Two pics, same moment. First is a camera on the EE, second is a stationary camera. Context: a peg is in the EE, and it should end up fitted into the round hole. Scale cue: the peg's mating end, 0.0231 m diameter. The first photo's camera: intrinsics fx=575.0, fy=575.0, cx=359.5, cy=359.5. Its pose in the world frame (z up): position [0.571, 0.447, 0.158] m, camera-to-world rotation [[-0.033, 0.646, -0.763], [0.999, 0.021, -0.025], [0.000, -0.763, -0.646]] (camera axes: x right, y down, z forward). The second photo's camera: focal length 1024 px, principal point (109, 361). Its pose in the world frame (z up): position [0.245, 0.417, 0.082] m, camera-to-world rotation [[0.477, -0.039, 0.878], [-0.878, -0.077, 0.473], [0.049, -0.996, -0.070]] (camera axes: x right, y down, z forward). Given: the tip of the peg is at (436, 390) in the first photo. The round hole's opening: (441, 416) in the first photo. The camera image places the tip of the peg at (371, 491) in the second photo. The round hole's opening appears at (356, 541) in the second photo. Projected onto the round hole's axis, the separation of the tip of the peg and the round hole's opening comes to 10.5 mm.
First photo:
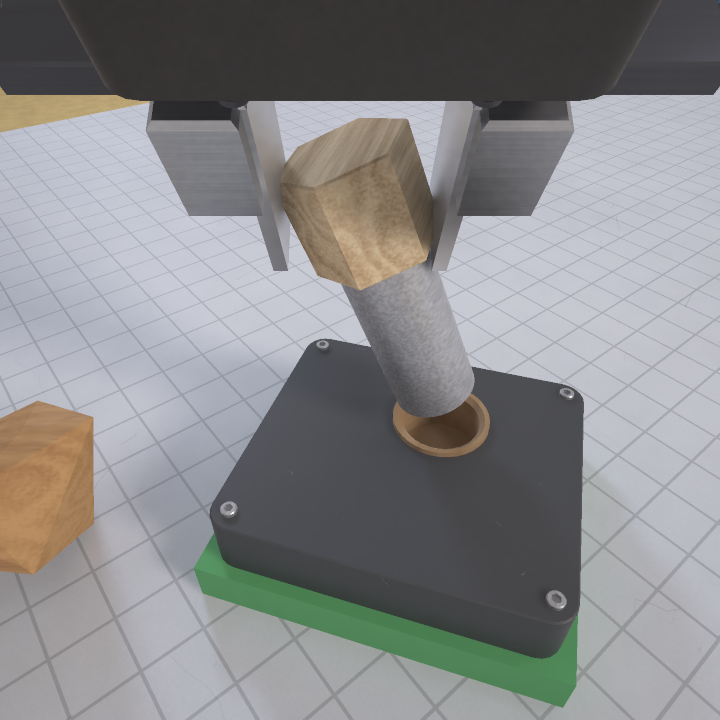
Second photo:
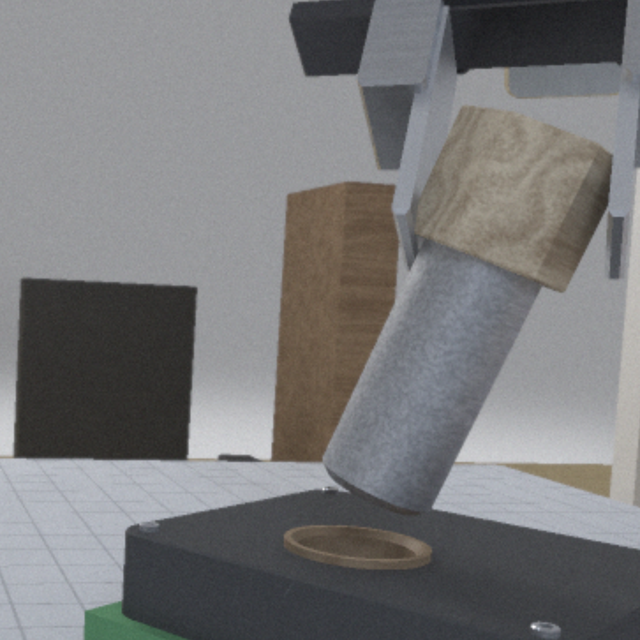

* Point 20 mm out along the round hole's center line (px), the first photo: (447, 365)
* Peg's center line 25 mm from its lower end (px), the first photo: (410, 327)
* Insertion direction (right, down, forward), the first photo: [0.00, 0.76, 0.65]
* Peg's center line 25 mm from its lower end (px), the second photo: (426, 379)
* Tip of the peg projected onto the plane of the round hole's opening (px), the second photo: (368, 543)
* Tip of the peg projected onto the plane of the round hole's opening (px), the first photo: (433, 416)
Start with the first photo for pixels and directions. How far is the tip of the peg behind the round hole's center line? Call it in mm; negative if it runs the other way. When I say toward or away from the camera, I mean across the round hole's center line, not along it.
-0.6
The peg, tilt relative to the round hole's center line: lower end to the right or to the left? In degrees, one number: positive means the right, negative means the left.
20
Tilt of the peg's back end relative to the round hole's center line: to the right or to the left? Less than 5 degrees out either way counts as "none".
Left
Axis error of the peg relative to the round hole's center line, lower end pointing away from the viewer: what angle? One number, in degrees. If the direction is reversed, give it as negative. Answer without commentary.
5
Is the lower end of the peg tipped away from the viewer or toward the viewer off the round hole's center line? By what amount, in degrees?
5 degrees away
